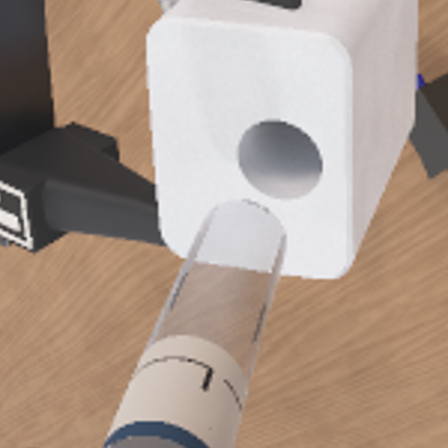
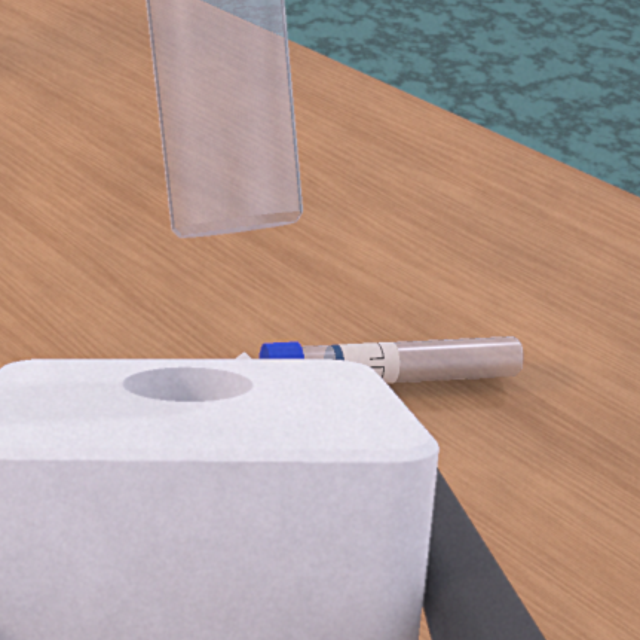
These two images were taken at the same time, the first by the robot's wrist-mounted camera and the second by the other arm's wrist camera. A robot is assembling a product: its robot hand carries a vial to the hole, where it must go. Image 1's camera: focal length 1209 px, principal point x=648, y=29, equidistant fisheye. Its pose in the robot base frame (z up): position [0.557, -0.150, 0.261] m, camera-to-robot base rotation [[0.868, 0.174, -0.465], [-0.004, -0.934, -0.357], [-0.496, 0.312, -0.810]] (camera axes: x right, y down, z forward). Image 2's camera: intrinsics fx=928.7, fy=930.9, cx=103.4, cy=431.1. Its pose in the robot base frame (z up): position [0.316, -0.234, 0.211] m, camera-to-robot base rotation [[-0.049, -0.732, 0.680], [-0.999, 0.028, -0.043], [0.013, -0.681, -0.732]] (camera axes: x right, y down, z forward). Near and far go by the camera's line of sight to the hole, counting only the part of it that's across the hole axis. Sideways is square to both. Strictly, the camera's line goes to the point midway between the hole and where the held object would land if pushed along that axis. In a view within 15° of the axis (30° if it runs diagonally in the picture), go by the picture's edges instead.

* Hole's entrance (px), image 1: x=279, y=160
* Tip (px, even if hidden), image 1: x=243, y=238
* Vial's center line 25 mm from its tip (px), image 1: x=219, y=304
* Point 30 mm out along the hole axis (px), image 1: x=228, y=242
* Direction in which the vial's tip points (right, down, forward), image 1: [-0.15, -0.25, 0.95]
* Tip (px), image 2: x=237, y=229
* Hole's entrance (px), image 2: x=187, y=383
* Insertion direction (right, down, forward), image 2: [0.01, 0.95, 0.31]
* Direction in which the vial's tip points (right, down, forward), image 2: [0.12, 0.98, 0.15]
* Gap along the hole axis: 19 mm
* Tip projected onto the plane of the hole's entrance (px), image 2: x=232, y=385
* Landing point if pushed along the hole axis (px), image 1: x=275, y=186
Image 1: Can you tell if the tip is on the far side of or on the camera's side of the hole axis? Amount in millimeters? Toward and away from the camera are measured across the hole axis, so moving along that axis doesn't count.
5 mm to the far side
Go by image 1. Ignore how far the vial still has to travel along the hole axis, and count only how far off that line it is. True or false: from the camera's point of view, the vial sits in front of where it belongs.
False
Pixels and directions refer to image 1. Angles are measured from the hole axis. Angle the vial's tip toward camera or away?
toward
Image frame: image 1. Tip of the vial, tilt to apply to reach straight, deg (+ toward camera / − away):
11°
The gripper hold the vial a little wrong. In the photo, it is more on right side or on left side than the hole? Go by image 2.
Right side
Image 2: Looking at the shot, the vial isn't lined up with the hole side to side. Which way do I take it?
Left
